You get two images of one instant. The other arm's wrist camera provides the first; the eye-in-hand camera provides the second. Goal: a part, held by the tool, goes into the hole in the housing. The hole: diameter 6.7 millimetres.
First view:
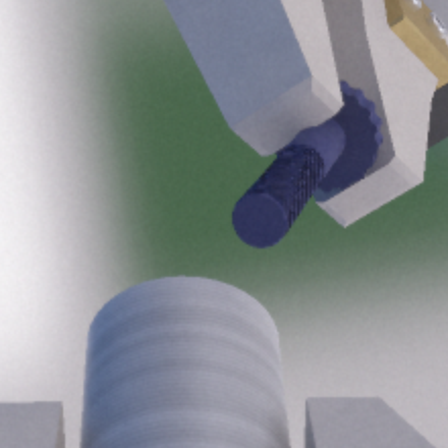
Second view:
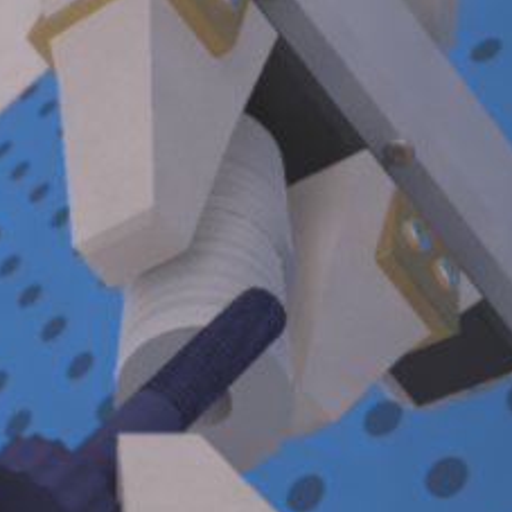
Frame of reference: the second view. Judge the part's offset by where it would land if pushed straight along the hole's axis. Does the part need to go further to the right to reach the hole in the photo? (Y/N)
N
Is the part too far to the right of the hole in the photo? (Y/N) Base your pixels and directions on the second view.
Y
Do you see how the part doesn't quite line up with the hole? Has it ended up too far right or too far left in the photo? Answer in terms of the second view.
It's ended up too far right.
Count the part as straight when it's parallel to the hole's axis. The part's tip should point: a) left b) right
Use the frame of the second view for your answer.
a
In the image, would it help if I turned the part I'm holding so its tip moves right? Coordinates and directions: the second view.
No
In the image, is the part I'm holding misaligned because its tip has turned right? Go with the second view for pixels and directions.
Yes
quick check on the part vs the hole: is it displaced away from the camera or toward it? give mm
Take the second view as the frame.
toward the camera, 14.6 mm
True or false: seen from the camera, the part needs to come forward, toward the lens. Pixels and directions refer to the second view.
False
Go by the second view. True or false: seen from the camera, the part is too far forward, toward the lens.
True
